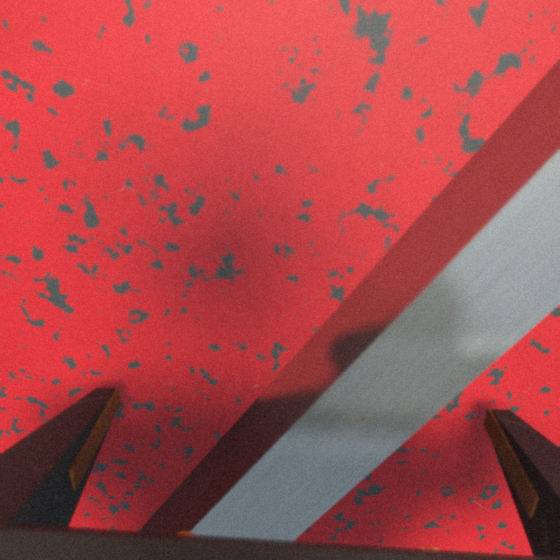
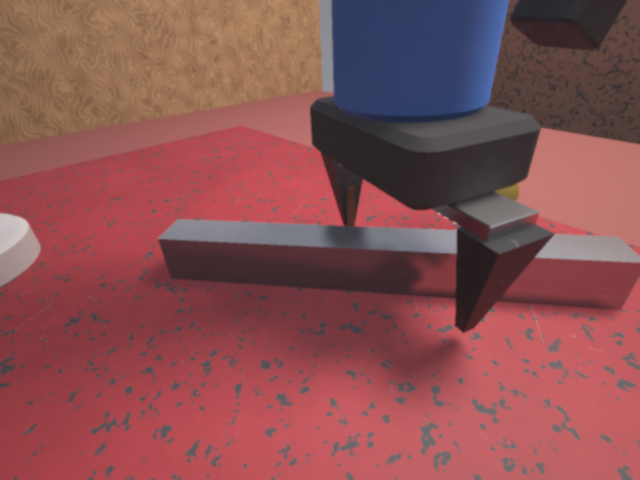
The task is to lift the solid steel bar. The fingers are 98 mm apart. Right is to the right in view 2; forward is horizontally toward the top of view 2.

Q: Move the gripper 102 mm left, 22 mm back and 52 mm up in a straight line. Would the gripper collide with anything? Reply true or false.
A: false
